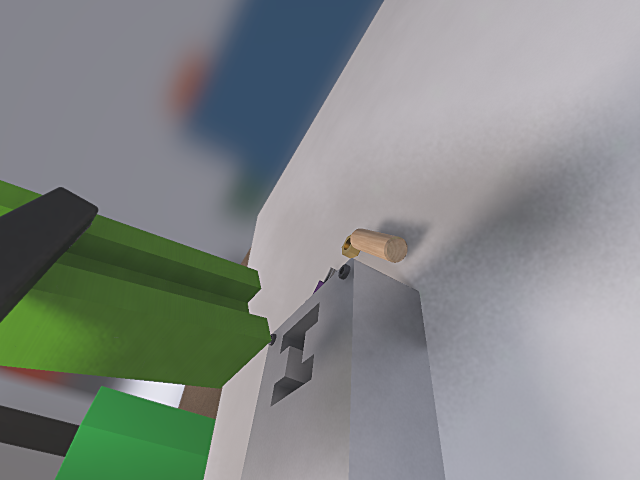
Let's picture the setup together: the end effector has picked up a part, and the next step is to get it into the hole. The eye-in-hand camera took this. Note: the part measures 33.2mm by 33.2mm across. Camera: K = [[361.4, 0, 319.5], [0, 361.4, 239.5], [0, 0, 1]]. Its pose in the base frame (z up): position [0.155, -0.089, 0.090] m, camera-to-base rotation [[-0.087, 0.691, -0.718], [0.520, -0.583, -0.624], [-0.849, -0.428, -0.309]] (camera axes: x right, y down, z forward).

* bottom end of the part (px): (242, 328)
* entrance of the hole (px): (295, 353)
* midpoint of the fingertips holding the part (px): (50, 253)
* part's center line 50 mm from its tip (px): (106, 297)
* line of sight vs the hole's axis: 68.5 deg
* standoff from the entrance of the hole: 24.5 mm
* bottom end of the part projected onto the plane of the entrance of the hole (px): (295, 348)
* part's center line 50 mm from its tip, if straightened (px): (112, 278)
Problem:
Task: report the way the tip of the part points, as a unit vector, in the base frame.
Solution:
[-0.26, -0.20, -0.95]
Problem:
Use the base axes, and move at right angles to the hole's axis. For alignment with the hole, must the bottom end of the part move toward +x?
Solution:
yes
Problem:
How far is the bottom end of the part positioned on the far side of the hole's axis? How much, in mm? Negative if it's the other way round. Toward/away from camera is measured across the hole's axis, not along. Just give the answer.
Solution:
1.2
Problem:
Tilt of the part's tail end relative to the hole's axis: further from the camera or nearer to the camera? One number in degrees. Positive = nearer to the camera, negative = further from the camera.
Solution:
17.8
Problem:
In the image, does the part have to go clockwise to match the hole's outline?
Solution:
Yes.
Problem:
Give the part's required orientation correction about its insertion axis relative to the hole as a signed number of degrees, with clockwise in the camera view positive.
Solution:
12.2°
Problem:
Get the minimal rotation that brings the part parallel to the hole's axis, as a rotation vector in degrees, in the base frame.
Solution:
[12, -15, 0]
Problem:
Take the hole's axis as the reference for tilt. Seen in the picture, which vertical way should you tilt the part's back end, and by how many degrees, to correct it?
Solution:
Up, 6.9°
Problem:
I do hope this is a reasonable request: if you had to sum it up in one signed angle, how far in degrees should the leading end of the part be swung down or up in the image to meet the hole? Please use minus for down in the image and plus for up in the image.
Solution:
-6.9°
